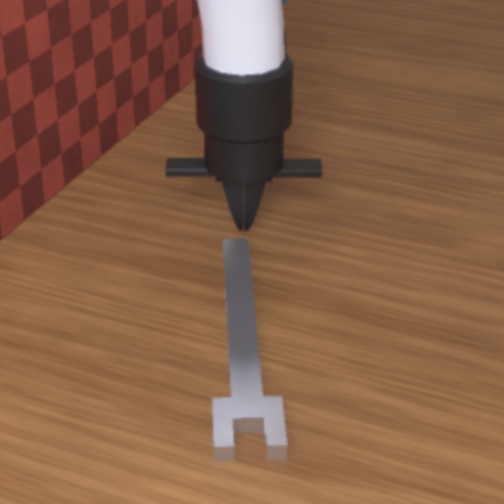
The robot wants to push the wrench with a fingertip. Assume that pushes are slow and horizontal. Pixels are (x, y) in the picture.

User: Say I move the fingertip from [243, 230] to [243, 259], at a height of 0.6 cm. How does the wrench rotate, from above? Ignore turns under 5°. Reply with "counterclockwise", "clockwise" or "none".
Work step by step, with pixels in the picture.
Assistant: In the picture, it goes mostly down.
The center of mass is at [242, 345].
The push's line passes through the center of mass.
Pushing down, through the center of mass, slides it with almost no turn.
Answer: none
